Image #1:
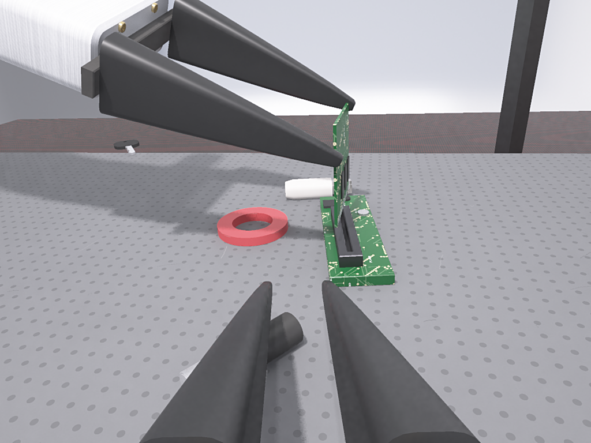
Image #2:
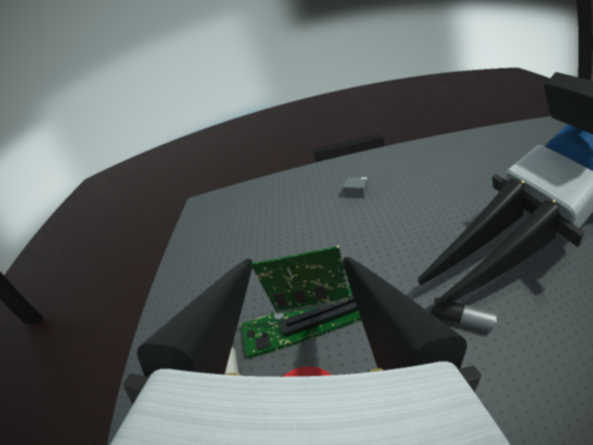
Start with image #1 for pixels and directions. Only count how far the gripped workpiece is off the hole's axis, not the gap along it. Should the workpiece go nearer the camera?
Yes
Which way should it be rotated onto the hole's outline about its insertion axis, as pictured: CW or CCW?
CCW
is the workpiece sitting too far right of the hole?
no
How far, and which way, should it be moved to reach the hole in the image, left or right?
1.6 mm right
